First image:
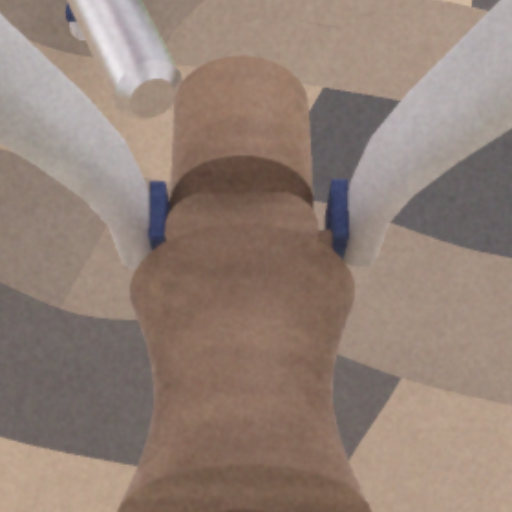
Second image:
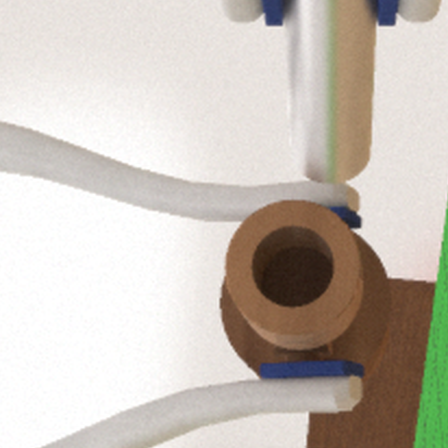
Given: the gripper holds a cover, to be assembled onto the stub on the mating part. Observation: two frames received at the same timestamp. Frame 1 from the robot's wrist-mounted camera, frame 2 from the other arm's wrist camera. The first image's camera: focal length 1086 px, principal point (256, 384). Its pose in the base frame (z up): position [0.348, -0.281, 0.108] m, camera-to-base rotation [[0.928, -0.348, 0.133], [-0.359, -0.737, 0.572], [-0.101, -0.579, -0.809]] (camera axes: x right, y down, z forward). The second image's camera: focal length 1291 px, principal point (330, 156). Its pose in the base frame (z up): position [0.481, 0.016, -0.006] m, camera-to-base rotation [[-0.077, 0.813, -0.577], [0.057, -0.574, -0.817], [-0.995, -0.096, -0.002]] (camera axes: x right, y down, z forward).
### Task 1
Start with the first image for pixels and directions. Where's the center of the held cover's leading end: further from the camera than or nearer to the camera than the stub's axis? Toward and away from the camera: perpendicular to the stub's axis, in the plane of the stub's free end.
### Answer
nearer
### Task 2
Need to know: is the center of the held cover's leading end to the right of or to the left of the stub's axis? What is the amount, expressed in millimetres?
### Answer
11.7 mm right
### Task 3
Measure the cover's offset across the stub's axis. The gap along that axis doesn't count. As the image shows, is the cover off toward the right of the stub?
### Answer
Yes
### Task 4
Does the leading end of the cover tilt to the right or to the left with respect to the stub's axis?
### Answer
right
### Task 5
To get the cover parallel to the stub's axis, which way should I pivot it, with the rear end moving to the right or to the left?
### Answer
right
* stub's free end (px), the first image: (152, 98)
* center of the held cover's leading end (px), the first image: (241, 107)
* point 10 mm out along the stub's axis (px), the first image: (172, 138)
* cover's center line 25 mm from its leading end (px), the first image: (242, 233)
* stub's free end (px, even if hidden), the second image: (330, 158)
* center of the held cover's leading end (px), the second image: (292, 266)
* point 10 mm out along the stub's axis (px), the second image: (330, 196)
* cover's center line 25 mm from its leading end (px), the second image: (302, 291)
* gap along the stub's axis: 13.4 mm
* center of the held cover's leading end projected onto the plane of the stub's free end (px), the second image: (290, 218)
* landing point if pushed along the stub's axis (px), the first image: (211, 54)
